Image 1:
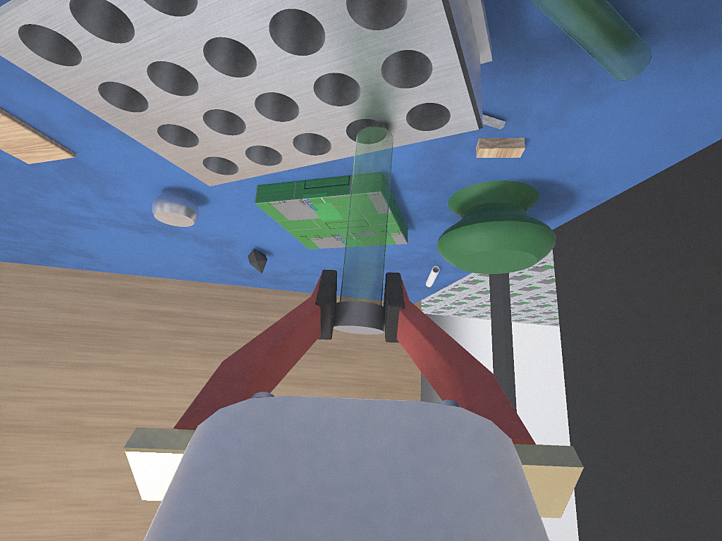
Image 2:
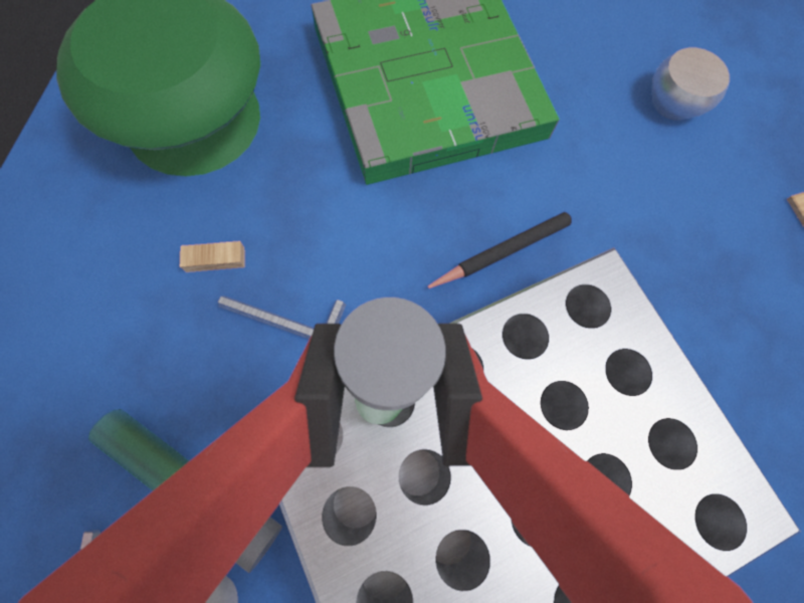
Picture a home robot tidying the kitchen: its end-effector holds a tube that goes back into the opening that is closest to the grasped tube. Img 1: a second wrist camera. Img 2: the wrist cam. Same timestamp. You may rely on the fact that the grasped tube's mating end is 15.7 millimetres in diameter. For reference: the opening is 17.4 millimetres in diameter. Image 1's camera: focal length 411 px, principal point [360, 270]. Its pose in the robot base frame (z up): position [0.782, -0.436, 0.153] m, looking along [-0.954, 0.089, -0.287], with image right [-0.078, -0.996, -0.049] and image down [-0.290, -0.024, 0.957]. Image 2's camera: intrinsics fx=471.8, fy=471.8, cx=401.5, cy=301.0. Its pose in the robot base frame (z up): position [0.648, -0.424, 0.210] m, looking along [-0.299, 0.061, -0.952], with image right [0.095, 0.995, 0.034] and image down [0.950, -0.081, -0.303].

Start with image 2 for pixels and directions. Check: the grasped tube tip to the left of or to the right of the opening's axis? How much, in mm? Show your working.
Leading end at [379, 400], opening at [390, 401]
Gap along the axis ≈ 2.0 mm
Pushed straight in, it lands at [379, 401]
Its miss has a component of 11.1 px to the left
Scale that way ≈ 2.95 px/mm
Offset = 11.1 / 2.95 = 3.8 mm
Final answer: 3.8 mm left
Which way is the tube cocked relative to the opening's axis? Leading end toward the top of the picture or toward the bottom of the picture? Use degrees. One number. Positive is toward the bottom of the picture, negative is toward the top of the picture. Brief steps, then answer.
Leading end at [379, 400]
50 mm back along its center line: [384, 378]
If it were straight, that would be at [376, 378]
The difference has a component of 0.3 px toward the top of the picture
At about 4.28 px/mm, that's 0.3 / 4.28 = 0.1 mm
Its tail end leans asin(0.1 / 50) = 0° that way
Final answer: 0
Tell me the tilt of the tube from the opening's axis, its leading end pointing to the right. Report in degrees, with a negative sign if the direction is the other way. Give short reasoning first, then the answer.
Leading end at [379, 400]
50 mm back along its center line: [384, 378]
If it were straight, that would be at [376, 378]
The difference has a component of 7.6 px to the right
At about 4.27 px/mm, that's 7.6 / 4.27 = 1.8 mm
Its tail end leans asin(1.8 / 50) = 2° that way, so its leading end points to the left
Final answer: -2
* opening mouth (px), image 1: [366, 132]
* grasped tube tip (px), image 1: [375, 136]
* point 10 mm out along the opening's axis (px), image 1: [365, 152]
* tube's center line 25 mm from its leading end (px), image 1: [370, 189]
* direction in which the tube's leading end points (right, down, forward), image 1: [0.08, -0.95, 0.29]
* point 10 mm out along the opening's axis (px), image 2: [390, 397]
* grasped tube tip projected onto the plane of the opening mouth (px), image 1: [375, 132]
